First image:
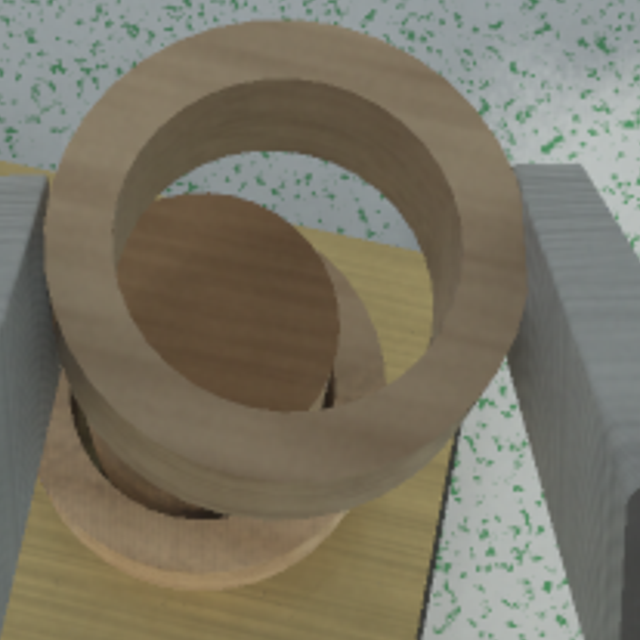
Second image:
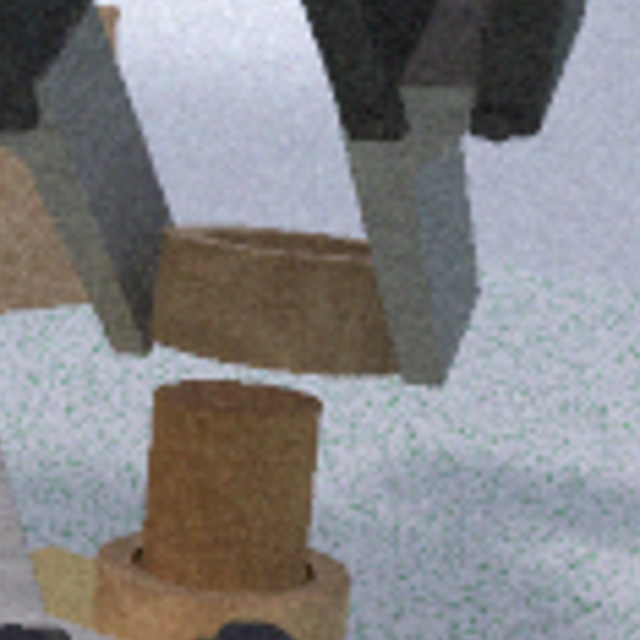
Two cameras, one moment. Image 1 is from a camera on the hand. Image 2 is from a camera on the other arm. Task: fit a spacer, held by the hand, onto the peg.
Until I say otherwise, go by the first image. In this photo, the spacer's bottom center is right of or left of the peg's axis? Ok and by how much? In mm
6.2 mm right

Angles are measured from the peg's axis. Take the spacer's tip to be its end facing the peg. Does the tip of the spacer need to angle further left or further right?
Further right

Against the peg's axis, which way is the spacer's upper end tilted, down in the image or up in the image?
Up
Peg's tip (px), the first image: (202, 322)
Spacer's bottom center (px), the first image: (274, 299)
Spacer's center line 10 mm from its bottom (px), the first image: (282, 264)
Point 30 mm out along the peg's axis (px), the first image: (202, 225)
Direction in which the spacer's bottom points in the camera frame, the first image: [-0.04, 0.36, 0.93]
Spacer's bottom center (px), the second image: (280, 350)
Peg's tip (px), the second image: (237, 396)
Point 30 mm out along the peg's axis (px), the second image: (254, 200)
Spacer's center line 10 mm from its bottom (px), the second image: (289, 284)
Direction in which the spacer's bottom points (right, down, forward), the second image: [-0.08, 0.97, 0.22]
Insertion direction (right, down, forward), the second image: [-0.04, 0.97, 0.23]
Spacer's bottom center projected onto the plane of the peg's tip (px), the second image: (276, 403)
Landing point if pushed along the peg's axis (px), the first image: (270, 322)
